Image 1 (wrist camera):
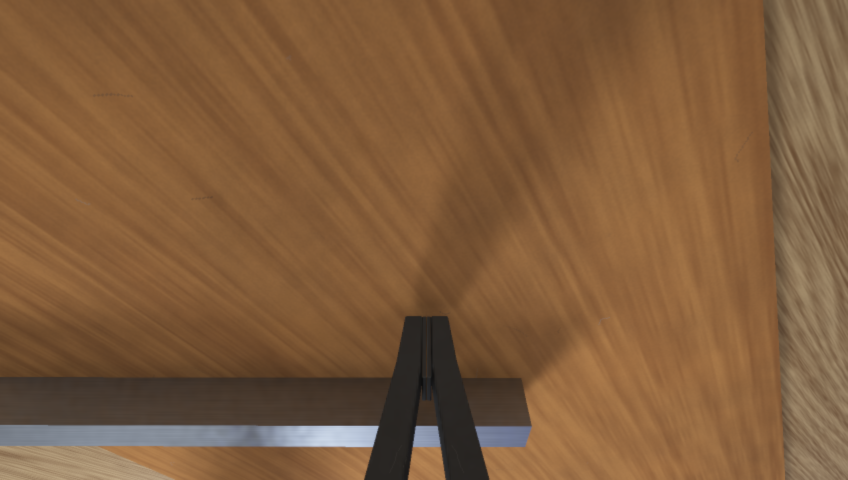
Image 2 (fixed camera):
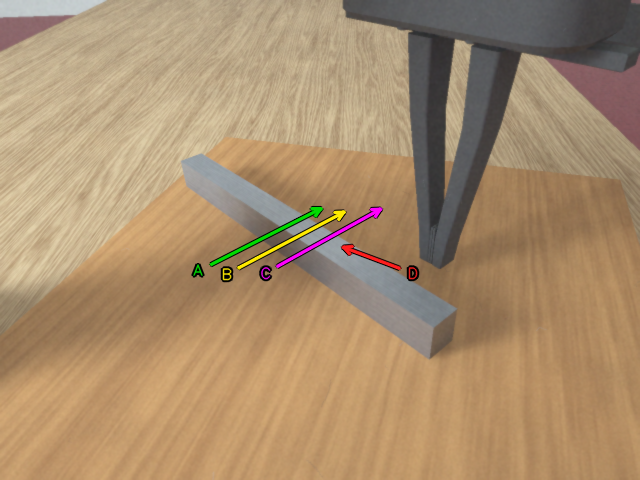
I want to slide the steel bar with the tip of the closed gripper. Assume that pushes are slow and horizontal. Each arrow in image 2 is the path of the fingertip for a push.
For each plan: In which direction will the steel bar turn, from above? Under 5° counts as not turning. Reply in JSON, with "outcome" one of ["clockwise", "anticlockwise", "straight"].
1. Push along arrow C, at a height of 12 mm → {"outcome": "anticlockwise"}
